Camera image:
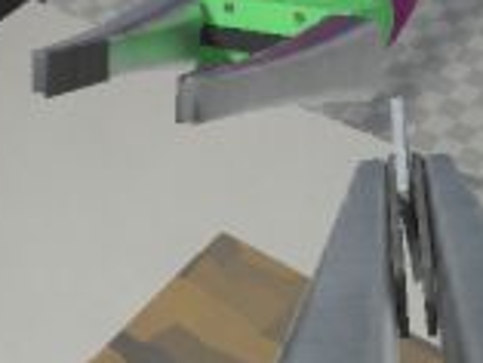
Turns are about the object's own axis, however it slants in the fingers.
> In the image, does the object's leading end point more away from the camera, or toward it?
away
